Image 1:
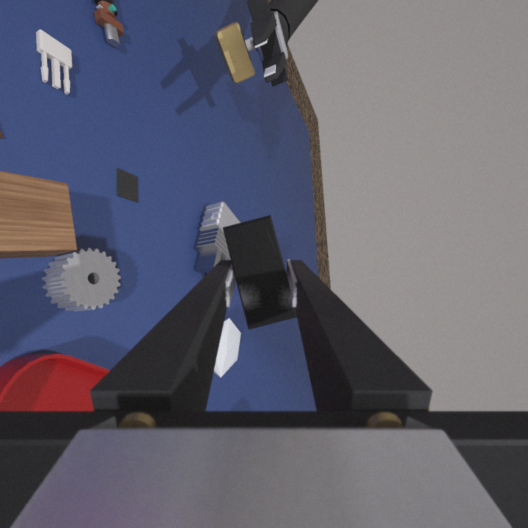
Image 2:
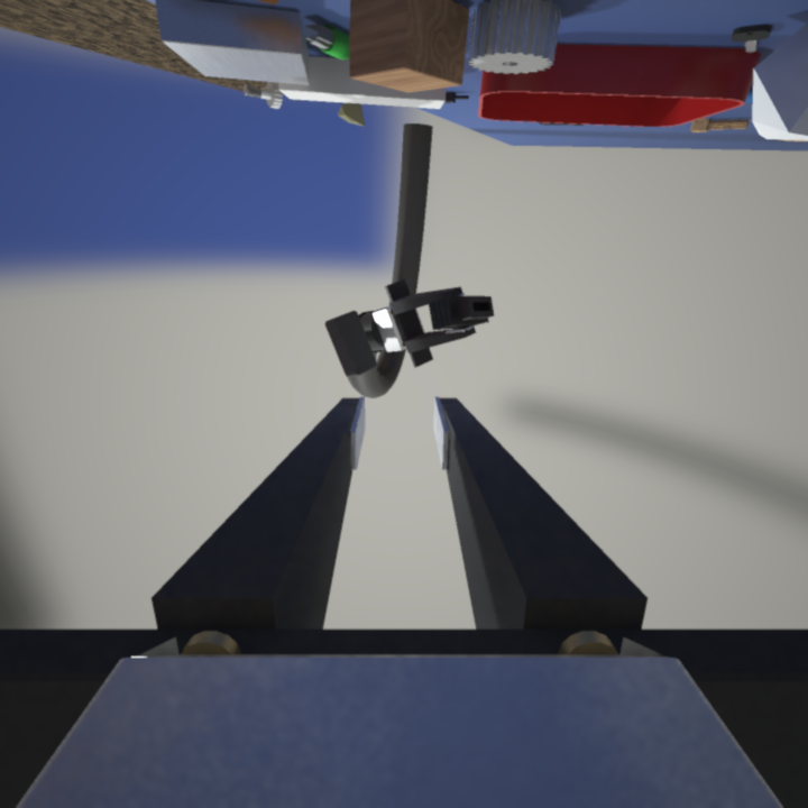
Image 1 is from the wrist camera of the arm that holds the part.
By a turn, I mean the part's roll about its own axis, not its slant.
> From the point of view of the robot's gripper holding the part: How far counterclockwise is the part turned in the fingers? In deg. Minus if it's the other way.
+14.5
